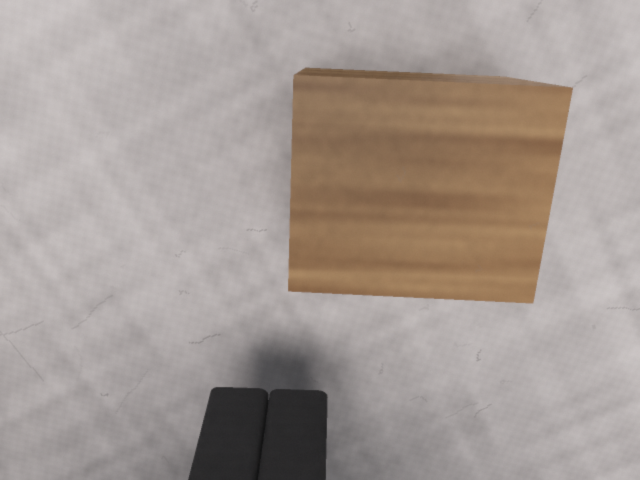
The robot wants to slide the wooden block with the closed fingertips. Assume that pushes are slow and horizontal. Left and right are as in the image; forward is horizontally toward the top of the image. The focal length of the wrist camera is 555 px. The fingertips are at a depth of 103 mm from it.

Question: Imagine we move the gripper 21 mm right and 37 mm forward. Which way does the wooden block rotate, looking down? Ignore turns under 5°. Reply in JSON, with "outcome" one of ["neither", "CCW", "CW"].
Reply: {"outcome": "neither"}
